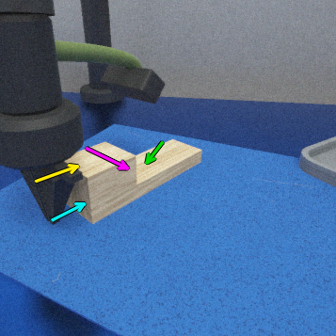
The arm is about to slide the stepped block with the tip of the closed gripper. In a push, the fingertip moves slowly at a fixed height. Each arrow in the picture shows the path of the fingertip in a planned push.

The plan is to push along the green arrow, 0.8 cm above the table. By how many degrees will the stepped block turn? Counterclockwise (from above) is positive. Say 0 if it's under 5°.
-15
